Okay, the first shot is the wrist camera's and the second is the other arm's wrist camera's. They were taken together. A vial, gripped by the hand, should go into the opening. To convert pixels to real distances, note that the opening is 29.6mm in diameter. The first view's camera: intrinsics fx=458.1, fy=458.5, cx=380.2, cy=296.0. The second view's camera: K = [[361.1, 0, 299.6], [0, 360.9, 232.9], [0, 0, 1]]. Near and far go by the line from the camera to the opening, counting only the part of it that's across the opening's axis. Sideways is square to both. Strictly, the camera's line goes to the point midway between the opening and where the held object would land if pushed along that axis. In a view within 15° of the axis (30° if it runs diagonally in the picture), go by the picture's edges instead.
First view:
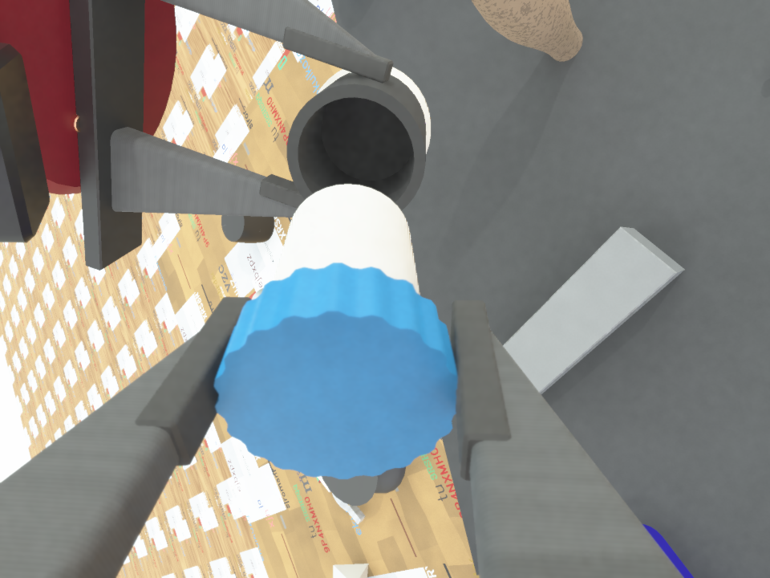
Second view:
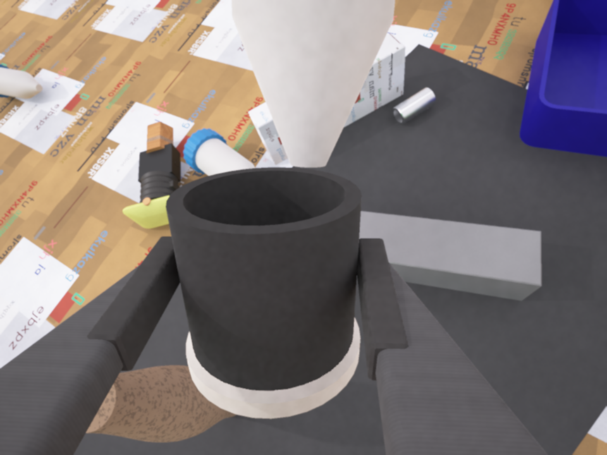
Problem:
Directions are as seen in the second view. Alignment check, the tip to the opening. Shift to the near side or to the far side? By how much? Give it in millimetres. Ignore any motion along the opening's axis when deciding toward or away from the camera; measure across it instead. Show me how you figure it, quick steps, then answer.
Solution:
The second view: tip at (308, 164), opening at (265, 192)
The first view: tip at (352, 197), opening at (355, 160)
Let g be the gap along the axis, d the offset away from the second view's camera, and s the offset to the right in the second view
s ≈ 8.0 mm
In the second view it looks 4.7 mm out along the axis: 0.94 g + 0.33 d - 0.02 s = 4.7
In the first view it looks 3.4 mm across the axis (right is positive): 0.95 d + 0.3 s = 3.4
Solving: g = 4.8 mm, d = 1.1 mm
Answer: Near side, 1.1 mm
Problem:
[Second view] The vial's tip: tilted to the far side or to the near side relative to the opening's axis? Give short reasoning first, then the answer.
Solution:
If it were straight, the vial would be seen about 75° from end-on
It's seen about 82° from end-on
Its rear end leans 82 - 75 = 7° to the far side, so its tip points to the near side
Answer: Near side
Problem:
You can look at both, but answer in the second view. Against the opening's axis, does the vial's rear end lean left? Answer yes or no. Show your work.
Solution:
Tip at (308, 164)
20 mm back along its center line: (311, 43)
If it were straight, that would be at (307, 41)
The difference has a component of 5.5 px right
At about 6.14 px/mm, that's 5.5 / 6.14 = 0.9 mm
Its rear end leans asin(0.9 / 20) = 3° that way, so its tip points left
Answer: No
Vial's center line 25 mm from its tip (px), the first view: (349, 246)
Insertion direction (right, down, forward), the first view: [0.09, -0.53, 0.85]
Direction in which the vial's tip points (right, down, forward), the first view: [-0.02, -0.58, 0.81]
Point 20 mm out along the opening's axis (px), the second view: (258, 75)
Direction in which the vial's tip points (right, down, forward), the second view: [-0.02, 0.95, 0.32]
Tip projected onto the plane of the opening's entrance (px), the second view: (308, 189)
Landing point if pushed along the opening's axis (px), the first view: (355, 191)
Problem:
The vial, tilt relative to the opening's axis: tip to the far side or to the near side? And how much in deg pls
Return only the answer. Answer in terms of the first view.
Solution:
Near side, 1°
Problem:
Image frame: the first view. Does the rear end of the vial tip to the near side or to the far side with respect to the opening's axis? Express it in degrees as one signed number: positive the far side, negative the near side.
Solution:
1
